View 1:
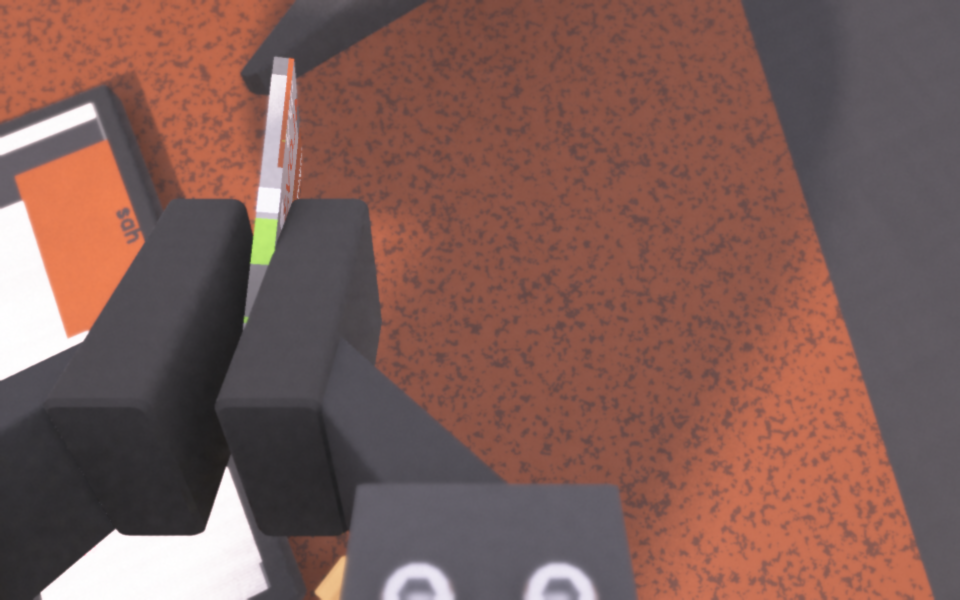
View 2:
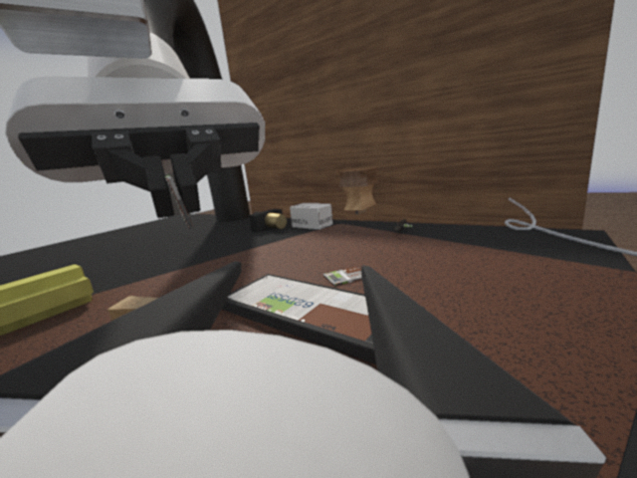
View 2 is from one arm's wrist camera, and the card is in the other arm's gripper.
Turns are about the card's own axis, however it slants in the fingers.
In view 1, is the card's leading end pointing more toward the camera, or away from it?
Away
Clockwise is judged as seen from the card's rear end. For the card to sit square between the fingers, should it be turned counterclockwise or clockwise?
Counterclockwise
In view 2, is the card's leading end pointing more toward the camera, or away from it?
Toward
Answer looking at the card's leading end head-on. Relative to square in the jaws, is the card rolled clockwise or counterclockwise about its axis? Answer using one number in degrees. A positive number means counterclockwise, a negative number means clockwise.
11
